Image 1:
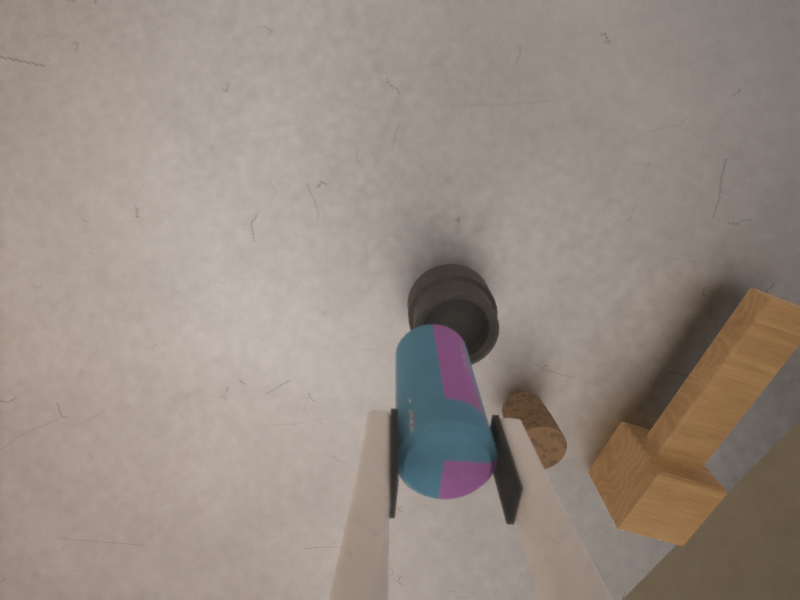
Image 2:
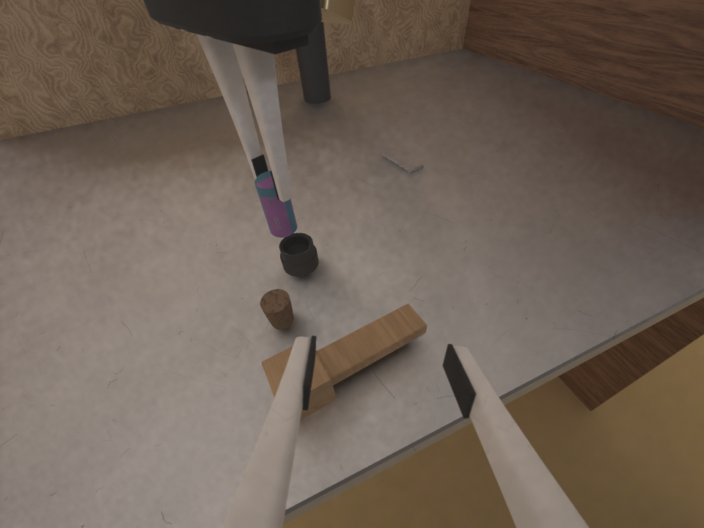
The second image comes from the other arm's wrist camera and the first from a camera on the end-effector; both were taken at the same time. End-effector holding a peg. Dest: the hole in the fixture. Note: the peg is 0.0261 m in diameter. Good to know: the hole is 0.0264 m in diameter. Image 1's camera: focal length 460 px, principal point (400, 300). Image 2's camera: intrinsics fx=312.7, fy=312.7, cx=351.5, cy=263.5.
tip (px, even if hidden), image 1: (430, 353)
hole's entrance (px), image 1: (456, 332)
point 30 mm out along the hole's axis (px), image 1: (468, 373)
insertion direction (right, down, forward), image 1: [-0.01, -0.40, 0.92]
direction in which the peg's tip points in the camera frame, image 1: [-0.01, -0.40, 0.92]
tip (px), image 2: (284, 229)
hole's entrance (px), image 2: (295, 243)
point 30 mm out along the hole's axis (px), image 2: (289, 219)
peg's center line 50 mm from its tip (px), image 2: (271, 184)
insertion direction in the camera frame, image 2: [0.06, 0.68, 0.73]
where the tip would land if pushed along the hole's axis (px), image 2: (287, 240)
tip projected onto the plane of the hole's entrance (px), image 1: (428, 336)

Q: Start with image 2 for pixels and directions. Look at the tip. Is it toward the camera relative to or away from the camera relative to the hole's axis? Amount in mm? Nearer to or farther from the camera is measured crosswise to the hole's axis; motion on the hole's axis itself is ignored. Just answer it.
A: away, 8.6 mm
